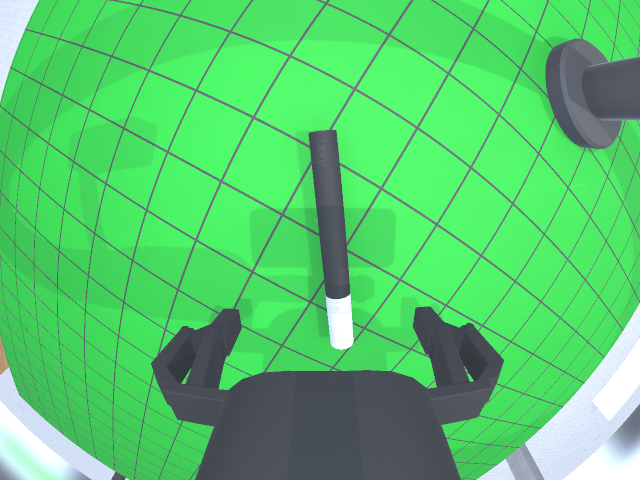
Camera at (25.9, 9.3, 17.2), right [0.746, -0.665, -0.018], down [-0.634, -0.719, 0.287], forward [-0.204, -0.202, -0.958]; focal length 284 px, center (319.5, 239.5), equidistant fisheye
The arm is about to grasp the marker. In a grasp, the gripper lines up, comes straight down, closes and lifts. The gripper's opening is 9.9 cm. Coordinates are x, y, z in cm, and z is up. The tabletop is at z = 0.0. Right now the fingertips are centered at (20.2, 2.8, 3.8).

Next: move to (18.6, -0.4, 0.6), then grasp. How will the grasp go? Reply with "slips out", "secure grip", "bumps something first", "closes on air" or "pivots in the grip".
secure grip
